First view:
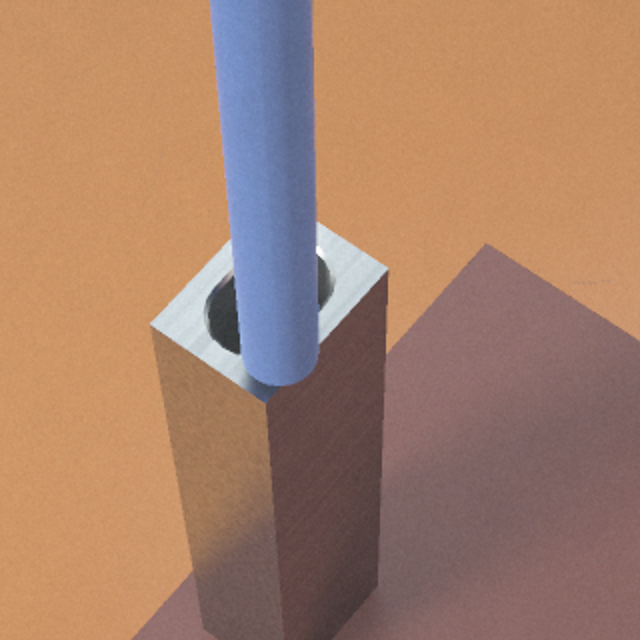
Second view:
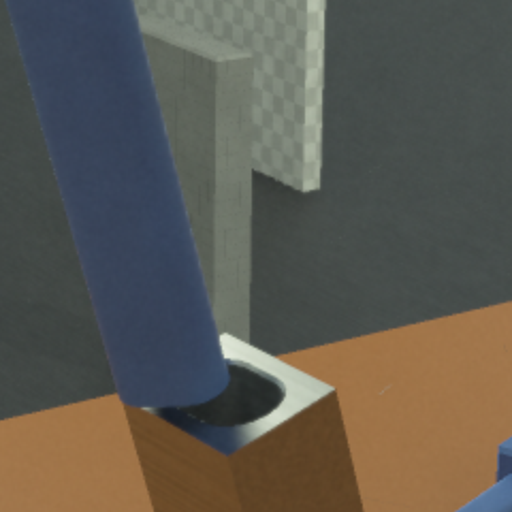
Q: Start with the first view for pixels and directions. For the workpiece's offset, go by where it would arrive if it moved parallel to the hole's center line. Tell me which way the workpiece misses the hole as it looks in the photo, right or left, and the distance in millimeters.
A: Right, 1 millimeter
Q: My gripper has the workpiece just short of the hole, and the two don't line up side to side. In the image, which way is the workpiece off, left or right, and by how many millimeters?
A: Right, 1 mm
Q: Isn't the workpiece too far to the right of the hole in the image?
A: Yes
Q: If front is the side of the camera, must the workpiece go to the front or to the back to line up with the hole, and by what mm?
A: To the back, 5 mm.
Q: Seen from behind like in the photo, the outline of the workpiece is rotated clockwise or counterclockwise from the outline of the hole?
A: counterclockwise
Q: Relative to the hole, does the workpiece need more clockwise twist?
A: Yes.
